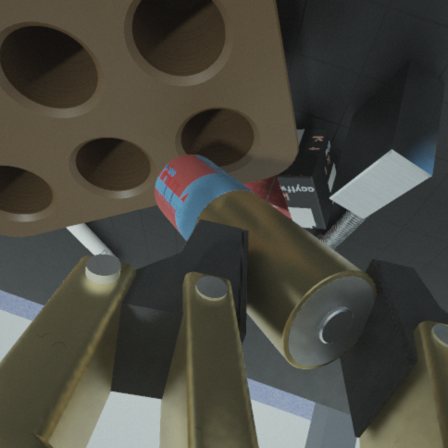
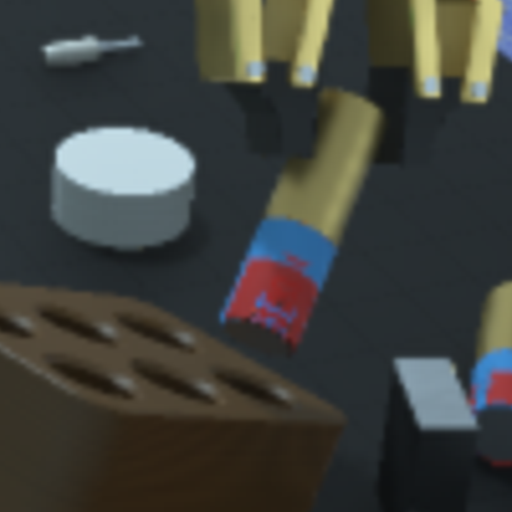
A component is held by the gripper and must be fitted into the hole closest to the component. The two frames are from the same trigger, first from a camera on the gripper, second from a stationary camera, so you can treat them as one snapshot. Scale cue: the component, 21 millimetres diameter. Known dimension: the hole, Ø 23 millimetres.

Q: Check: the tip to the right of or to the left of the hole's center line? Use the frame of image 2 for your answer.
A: left

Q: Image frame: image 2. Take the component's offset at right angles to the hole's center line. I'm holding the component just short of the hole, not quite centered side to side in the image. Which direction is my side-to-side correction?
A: Rightward.

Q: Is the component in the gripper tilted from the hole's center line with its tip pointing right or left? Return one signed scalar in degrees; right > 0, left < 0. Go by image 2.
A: -0.4

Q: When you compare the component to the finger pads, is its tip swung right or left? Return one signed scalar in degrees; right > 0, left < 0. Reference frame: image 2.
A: -26.3

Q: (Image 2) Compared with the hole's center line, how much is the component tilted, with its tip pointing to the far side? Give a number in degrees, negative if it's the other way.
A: -30.8

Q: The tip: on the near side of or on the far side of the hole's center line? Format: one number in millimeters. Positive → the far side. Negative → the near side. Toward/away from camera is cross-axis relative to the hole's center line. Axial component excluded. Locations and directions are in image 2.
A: -10.1

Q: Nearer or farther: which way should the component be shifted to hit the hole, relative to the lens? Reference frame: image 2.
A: Farther
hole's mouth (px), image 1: [218, 143]
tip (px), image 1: [188, 188]
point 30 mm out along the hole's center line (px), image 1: [227, 216]
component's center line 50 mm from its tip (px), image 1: [274, 269]
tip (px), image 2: [256, 337]
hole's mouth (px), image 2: [254, 386]
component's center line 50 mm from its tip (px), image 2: [324, 173]
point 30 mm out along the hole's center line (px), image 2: [297, 282]
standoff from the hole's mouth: 14.4 mm
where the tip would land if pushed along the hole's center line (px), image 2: [236, 388]
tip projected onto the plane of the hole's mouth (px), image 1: [186, 155]

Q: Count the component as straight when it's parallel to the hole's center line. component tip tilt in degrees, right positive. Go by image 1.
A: -21.3

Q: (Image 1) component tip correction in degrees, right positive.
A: 21.3
